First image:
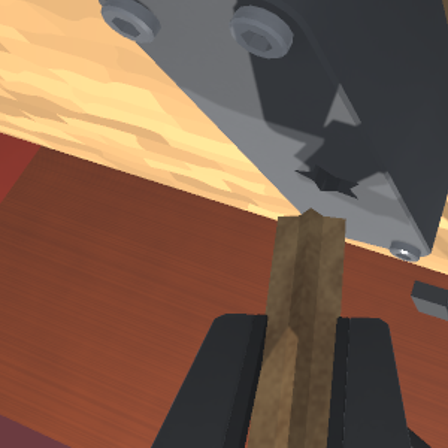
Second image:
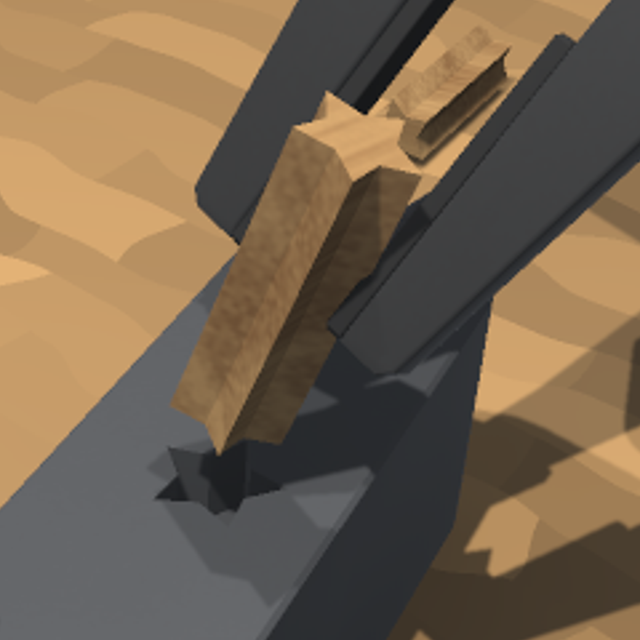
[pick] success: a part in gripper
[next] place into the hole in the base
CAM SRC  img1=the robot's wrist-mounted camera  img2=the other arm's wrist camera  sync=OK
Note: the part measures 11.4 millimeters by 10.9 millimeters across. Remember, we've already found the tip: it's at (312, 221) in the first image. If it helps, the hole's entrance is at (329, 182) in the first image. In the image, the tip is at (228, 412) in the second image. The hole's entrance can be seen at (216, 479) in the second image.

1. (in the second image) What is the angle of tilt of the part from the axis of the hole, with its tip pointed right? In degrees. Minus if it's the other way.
-16

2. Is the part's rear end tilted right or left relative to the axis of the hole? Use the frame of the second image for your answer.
right

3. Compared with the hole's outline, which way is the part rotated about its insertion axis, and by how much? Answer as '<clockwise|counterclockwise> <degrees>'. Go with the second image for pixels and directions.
clockwise 17

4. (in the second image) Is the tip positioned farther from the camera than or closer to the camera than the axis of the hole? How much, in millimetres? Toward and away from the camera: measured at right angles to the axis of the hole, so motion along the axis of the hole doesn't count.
farther, 0.8 mm

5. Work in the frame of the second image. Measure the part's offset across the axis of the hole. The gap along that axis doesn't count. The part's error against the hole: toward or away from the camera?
Away

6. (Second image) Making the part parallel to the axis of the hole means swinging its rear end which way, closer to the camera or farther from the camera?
farther

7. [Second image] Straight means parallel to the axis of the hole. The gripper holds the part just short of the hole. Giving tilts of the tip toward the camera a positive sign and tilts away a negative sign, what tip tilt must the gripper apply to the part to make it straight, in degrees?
+8°

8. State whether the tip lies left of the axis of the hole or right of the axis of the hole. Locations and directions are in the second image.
right

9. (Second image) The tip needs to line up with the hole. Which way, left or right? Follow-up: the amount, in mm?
left, 0.8 mm
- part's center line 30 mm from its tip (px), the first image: (293, 427)
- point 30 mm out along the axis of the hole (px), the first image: (259, 357)
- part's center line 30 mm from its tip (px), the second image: (341, 177)
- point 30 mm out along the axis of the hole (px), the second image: (228, 220)
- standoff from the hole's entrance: 8.0 mm
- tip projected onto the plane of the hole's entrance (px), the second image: (224, 474)
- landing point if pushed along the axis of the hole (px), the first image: (329, 180)

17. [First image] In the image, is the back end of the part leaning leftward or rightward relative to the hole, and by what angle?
Rightward, 16°

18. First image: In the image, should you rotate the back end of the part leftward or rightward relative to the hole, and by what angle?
Leftward, 16°
